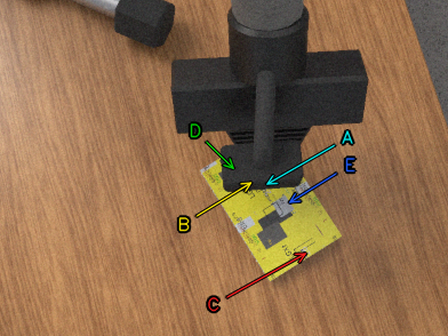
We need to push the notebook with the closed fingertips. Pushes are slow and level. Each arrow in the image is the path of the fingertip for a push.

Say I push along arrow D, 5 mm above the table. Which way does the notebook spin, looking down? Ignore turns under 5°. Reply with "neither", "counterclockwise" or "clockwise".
neither
